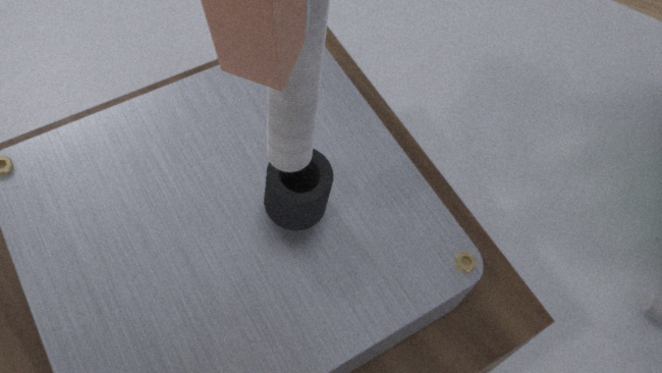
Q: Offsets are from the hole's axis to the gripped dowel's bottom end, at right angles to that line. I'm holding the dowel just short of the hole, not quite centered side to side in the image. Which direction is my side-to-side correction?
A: Rightward.
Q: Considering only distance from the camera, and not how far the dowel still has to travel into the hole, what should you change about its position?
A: Move it farther from the camera
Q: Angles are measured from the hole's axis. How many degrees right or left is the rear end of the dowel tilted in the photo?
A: 3° left.
